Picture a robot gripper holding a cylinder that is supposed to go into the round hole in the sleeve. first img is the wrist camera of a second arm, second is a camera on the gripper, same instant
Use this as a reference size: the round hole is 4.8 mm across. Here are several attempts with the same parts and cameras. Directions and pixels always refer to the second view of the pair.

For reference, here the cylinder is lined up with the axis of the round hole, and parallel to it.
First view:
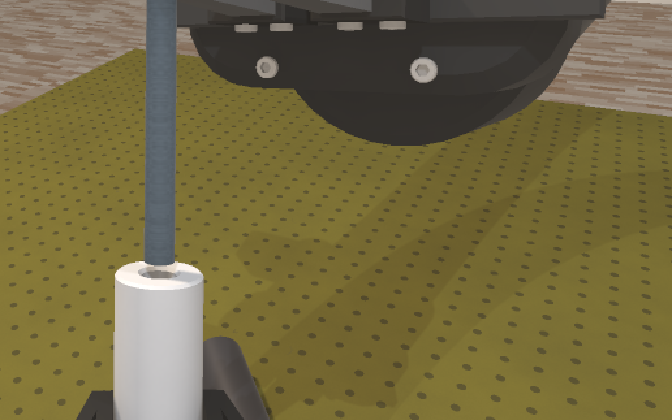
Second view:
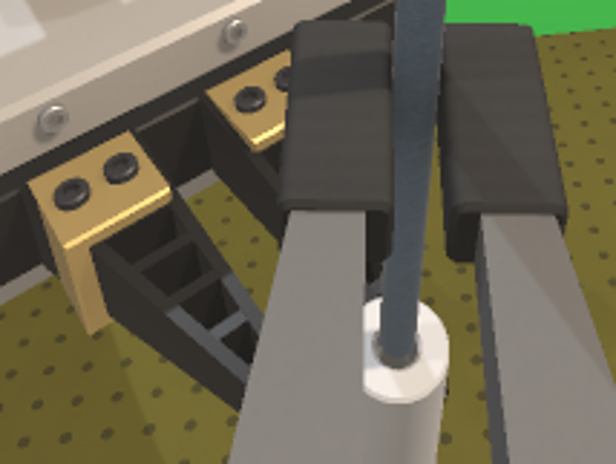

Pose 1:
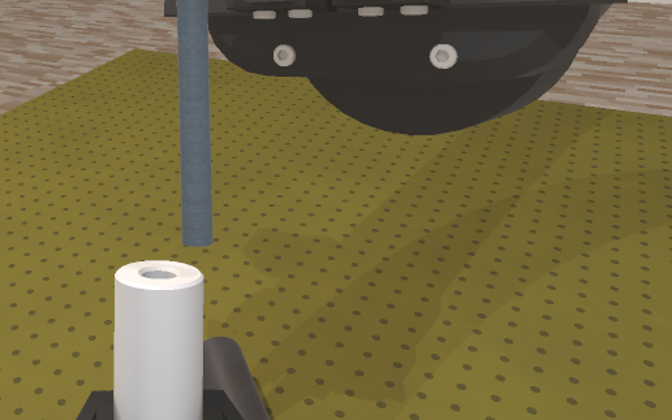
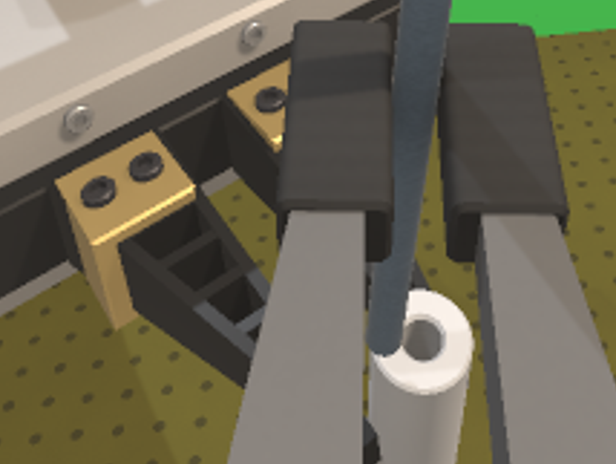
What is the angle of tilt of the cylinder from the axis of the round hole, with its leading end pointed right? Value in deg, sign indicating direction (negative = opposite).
-2
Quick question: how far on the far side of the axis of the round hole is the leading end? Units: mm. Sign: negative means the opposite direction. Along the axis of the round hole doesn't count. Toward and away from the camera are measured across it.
-2.8
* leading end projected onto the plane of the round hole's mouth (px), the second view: (382, 357)

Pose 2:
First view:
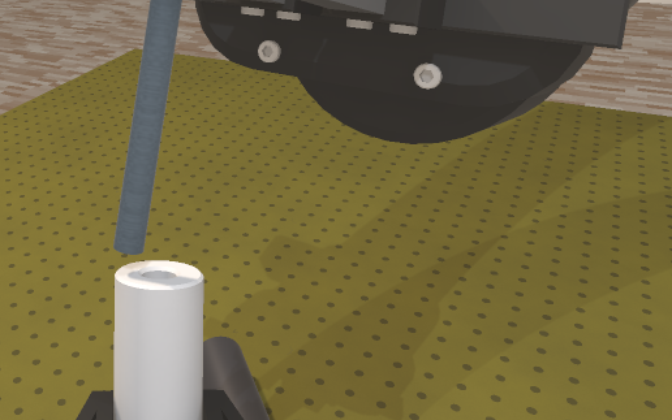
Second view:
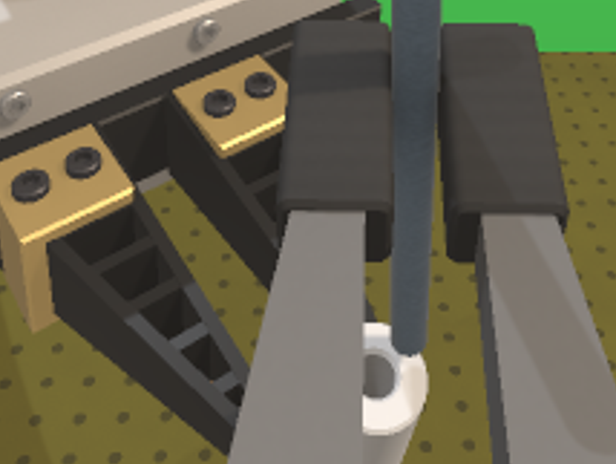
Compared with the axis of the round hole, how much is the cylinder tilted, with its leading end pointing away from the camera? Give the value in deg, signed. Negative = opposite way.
3
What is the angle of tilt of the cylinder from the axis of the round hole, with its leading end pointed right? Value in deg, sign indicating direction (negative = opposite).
9
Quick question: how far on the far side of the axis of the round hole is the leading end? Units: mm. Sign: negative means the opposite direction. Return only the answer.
3.6
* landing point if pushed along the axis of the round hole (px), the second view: (403, 352)

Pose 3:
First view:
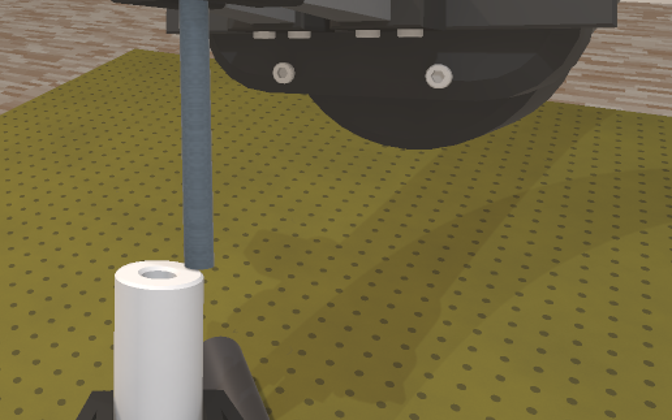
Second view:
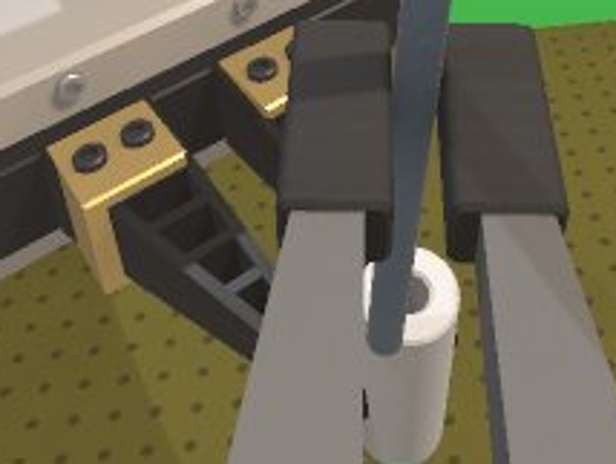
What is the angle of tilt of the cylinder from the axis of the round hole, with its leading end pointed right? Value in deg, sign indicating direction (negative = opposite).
-2
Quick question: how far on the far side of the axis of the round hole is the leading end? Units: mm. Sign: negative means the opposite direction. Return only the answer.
-5.7
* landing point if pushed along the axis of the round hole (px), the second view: (384, 338)
